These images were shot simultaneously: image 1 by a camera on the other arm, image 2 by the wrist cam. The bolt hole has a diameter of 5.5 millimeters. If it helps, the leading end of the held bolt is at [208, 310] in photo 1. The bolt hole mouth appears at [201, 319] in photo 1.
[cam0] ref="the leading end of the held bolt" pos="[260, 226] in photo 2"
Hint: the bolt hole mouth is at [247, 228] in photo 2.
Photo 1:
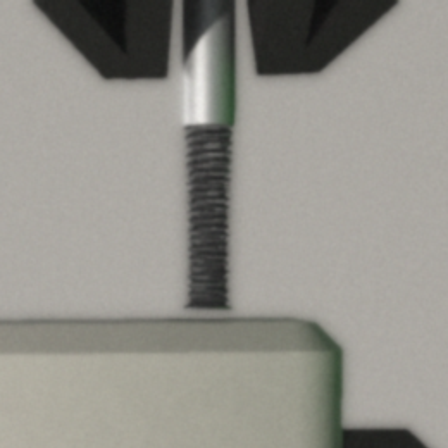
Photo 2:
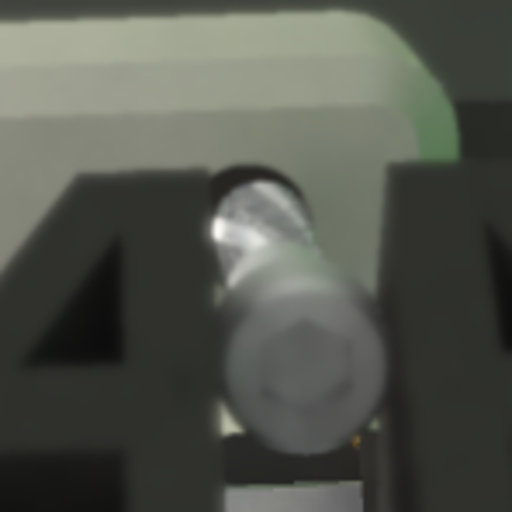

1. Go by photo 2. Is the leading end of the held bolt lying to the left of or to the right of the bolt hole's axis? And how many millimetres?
right, 0.5 mm
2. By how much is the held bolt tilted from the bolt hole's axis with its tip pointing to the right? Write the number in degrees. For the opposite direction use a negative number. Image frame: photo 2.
0
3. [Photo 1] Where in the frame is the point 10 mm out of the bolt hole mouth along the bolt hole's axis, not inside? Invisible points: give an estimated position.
[201, 176]
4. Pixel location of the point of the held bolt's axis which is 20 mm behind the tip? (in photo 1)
[208, 21]
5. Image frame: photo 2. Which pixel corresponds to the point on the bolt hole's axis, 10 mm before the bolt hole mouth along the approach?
[262, 276]
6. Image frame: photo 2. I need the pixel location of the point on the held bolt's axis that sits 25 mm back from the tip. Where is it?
[304, 364]
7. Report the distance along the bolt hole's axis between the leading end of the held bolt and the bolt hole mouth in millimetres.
0.6 mm
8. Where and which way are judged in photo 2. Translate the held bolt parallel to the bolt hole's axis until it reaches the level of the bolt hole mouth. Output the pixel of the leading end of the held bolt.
[259, 224]
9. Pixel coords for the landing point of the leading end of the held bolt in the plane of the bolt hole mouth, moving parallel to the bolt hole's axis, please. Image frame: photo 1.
[208, 318]
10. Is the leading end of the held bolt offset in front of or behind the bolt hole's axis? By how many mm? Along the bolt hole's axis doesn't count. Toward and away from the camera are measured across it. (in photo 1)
behind, 0.2 mm
